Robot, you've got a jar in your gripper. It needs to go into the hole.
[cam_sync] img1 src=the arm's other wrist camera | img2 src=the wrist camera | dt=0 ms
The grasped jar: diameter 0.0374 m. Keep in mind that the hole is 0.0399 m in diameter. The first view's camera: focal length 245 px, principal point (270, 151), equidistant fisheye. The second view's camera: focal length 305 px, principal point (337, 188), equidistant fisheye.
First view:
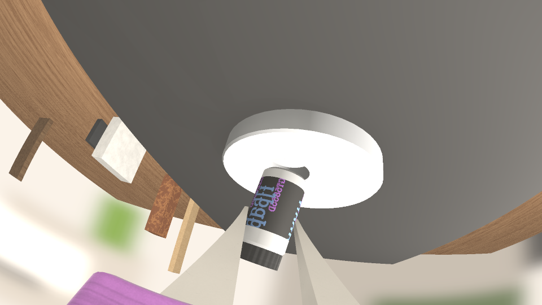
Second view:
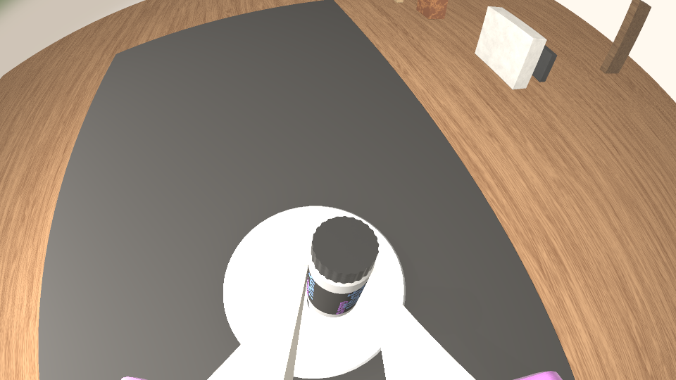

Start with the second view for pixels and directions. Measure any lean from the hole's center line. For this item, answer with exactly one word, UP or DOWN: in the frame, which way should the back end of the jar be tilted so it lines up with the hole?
DOWN

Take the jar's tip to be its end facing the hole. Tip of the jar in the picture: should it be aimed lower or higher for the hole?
higher

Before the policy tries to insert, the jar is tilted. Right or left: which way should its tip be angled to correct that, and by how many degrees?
Right, 7 degrees

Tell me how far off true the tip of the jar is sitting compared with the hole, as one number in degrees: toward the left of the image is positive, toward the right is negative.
7°

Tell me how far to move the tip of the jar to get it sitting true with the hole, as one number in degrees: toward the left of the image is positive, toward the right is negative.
-7°
